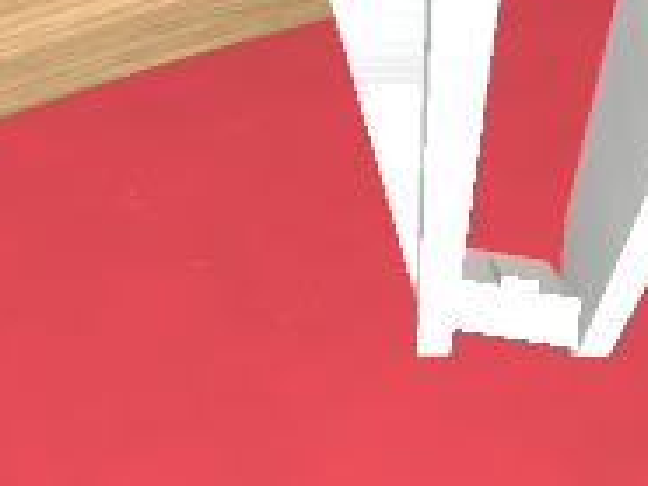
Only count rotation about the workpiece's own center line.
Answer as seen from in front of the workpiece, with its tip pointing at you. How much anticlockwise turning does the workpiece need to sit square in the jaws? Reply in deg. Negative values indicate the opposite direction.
-8.5

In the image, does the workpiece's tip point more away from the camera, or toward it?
away

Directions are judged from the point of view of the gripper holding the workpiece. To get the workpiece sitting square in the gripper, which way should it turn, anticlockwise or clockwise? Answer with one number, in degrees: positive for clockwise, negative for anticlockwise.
-8.5

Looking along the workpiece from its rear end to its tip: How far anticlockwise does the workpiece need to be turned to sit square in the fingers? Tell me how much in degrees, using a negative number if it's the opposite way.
8.5
